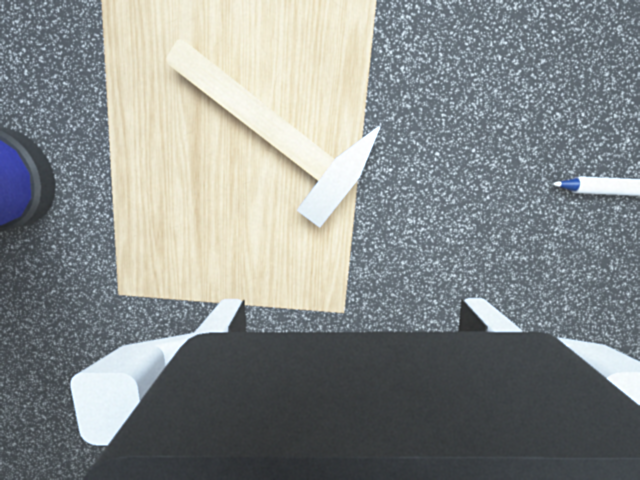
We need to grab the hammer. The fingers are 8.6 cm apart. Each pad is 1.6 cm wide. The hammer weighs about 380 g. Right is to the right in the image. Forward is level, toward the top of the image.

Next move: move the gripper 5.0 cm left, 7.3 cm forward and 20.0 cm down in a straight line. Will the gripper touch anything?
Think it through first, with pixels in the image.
Path of the gripper's tip: (352, 317) to (282, 141)
Height above the table: 19.4 cm to -0.6 cm
After 18.5 cm, a finger hits the hammer at (340, 155).
Answer: Yes.
